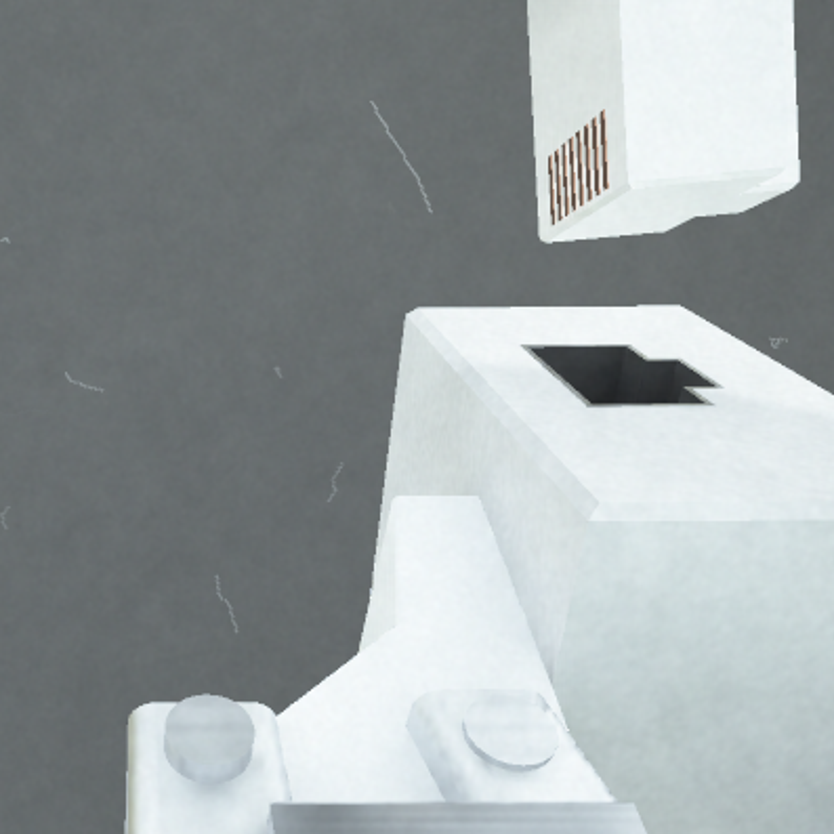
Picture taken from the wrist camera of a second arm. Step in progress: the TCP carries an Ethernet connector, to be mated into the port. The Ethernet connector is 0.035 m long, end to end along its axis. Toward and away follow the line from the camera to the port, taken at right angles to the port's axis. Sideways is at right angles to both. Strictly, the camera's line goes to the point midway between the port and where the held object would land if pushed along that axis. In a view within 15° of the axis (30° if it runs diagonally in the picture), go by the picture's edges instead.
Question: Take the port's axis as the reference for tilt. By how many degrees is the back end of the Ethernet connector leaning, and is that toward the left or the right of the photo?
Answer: 13.9°, toward the left.
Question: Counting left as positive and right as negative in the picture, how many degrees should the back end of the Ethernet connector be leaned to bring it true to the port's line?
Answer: -13.9°
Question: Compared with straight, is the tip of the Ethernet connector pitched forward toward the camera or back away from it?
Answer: The tip is pitched forward toward the camera.
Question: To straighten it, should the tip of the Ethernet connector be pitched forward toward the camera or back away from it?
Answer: The tip should be pitched back away from the camera.
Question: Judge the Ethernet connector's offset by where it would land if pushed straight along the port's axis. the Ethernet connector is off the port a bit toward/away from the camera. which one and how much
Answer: toward, 21 mm
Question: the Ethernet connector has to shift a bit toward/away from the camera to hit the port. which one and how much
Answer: away, 21 mm
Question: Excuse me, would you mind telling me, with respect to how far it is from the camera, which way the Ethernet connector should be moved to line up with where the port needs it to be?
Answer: Farther from the camera
